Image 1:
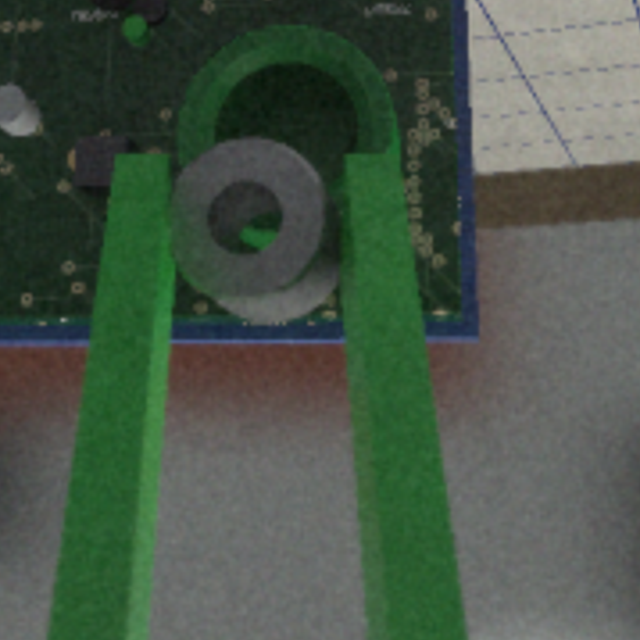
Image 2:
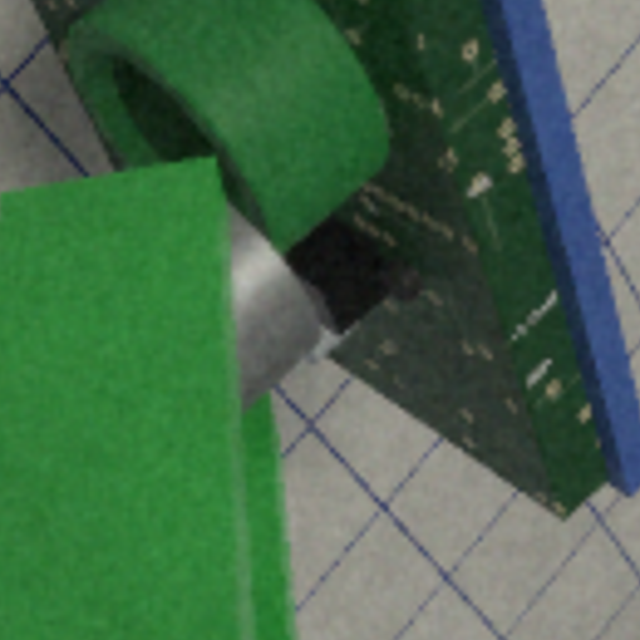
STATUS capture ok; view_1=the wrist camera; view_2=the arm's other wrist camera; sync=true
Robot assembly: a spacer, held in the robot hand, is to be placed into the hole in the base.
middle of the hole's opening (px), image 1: (283, 126)
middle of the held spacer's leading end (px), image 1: (271, 245)
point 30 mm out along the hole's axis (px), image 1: (242, 48)
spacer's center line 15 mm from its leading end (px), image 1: (245, 218)
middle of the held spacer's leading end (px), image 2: (243, 261)
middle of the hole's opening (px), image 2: (165, 149)
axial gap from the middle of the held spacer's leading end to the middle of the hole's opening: 4.7 mm
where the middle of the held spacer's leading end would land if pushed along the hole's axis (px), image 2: (283, 227)
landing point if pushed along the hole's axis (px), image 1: (277, 252)

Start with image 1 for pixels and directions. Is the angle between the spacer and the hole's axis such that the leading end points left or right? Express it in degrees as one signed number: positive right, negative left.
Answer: 2

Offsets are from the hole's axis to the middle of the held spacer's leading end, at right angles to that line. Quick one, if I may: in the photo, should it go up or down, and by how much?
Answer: Up, 16.5 mm
